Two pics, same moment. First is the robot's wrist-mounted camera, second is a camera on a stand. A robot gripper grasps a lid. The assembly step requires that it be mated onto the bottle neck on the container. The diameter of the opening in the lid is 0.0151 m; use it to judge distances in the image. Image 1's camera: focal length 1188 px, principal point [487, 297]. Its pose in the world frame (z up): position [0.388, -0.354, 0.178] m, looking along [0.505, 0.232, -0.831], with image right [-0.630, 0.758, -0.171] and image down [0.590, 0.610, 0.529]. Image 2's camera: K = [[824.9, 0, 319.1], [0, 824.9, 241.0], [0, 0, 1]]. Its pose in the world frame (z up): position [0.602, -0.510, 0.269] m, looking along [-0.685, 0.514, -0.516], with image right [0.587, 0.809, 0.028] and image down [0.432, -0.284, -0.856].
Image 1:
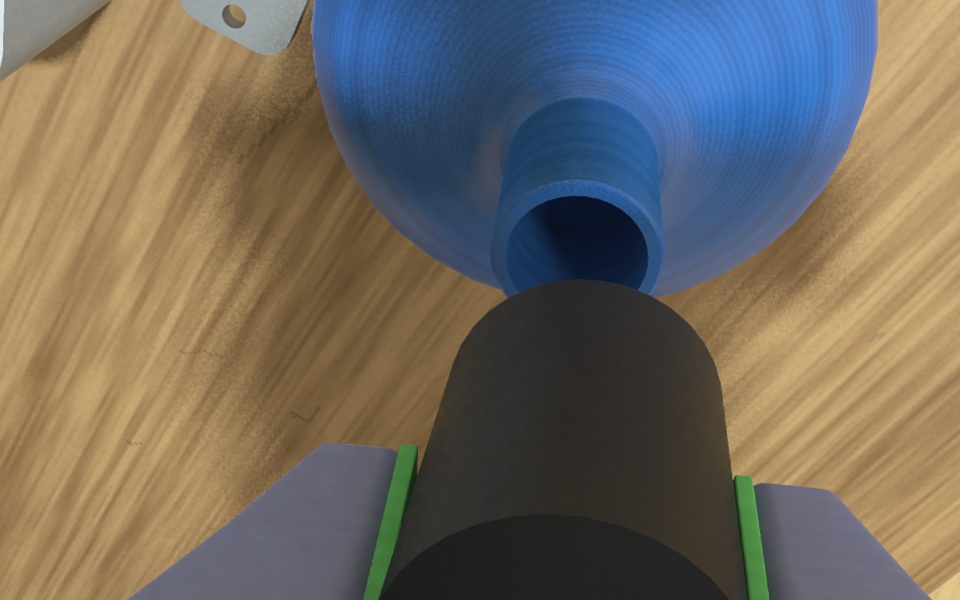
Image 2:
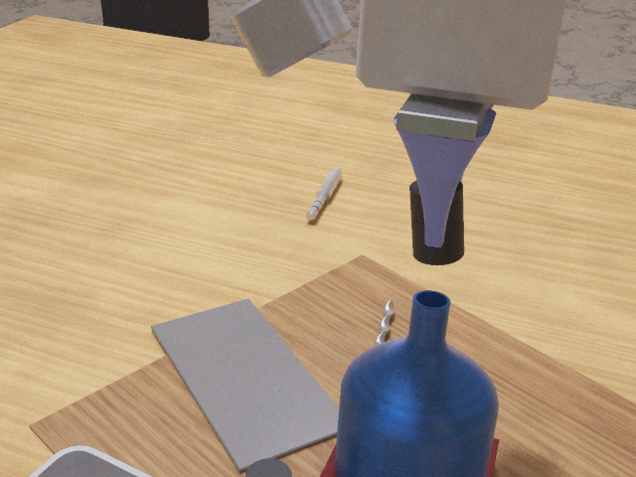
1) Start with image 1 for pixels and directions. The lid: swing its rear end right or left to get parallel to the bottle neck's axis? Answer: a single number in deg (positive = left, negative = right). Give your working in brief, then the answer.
Leading end at [583, 402]
10 mm back along its center line: [575, 486]
If it were straight, that would be at [579, 506]
The difference has a component of 4.7 px left
At about 17.0 px/mm, that's 4.7 / 17.0 = 0.3 mm
Its rear end leans asin(0.3 / 10) = 2° that way, so its leading end points right
So: -2

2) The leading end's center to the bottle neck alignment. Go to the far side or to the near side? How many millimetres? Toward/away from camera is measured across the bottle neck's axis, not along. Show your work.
Image 1: leading end at [583, 402], bottle neck at [576, 258]
Image 2: leading end at [438, 253], bottle neck at [431, 299]
Let g be the gap along the axis, d the offset away from image 1's camera, and s the offset to the right in image 1
s ≈ 1.0 mm
In image 1 it looks 9.5 mm out along the axis: 0.51 g + 0.86 d - 0.01 s = 9.5
In image 2 it looks 16.3 mm out along the axis: 0.87 g - 0.03 d + 0.5 s = 16.3
Solving: g = 18.2 mm, d = 0.3 mm
So: 0.3 mm to the near side

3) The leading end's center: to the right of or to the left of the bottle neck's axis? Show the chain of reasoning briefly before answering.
Leading end at [583, 402], bottle neck at [576, 258]
Gap along the axis ≈ 18.2 mm
Pushed straight on, it lands at [589, 261]
Its miss has a component of 13.1 px right
Scale that way ≈ 12.67 px/mm
Offset = 13.1 / 12.67 = 1.0 mm
So: Right

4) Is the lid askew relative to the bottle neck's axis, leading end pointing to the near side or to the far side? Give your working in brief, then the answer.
If it were straight, the lid would be seen about 38° from end-on
It's seen about 29° from end-on
Its rear end leans 38 - 29 = 9° to the near side, so its leading end points to the far side
So: Far side
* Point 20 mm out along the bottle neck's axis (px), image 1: [567, 416]
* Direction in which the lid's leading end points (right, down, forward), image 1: [0.12, -0.41, 0.90]
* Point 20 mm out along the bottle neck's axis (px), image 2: [438, 250]
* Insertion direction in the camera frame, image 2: [-0.05, 0.89, 0.45]
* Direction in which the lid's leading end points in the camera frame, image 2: [0.10, 0.89, 0.44]
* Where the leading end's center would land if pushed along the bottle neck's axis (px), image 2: [432, 298]

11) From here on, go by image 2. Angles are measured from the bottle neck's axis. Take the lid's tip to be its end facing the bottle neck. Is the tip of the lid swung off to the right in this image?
Yes.

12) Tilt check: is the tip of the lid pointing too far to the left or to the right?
right
